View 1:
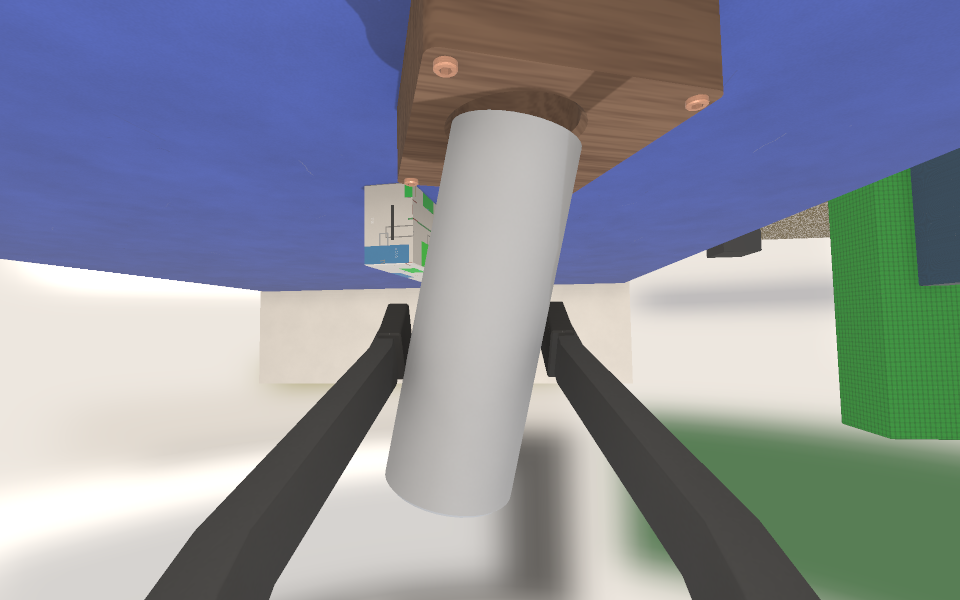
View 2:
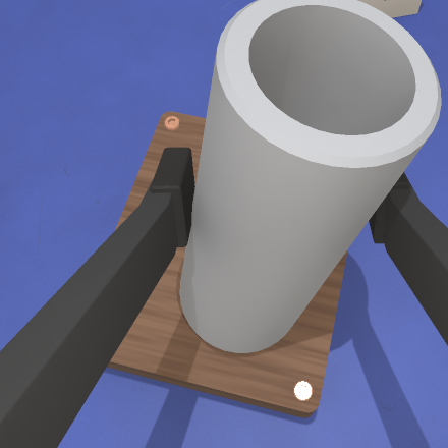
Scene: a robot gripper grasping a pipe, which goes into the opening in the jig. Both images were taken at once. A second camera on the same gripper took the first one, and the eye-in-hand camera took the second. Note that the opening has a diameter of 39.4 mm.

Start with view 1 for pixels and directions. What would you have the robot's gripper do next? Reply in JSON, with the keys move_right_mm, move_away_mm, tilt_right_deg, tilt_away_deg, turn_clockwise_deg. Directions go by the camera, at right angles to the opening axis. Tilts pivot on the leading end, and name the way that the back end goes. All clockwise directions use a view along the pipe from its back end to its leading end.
{"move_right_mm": -0.2, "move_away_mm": 3.7, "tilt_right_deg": 12, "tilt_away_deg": -5, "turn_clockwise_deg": 0}
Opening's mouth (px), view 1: [515, 129]
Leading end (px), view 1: [515, 139]
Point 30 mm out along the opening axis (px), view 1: [517, 226]
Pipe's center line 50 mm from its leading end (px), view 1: [483, 303]
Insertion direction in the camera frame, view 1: [-0.01, -1.00, 0.06]
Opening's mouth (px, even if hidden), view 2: [242, 282]
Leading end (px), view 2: [241, 290]
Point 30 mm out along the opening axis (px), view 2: [235, 254]
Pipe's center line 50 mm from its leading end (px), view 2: [270, 218]
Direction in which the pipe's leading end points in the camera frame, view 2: [-0.21, 0.56, 0.80]
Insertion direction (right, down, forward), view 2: [0.00, 0.49, 0.87]
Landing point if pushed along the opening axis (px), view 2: [242, 293]
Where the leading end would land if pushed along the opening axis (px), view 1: [515, 123]

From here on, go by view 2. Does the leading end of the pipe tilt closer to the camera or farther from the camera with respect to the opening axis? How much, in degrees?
Closer, 3°

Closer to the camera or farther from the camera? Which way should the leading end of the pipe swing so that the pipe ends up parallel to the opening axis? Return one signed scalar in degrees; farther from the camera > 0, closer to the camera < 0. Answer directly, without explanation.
3
